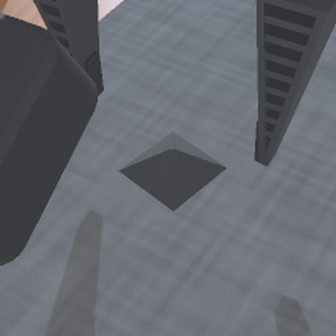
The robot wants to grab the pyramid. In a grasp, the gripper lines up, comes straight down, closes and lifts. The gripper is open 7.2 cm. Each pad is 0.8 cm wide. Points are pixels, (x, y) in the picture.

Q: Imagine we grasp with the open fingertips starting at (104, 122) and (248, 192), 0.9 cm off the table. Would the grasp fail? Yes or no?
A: Yes
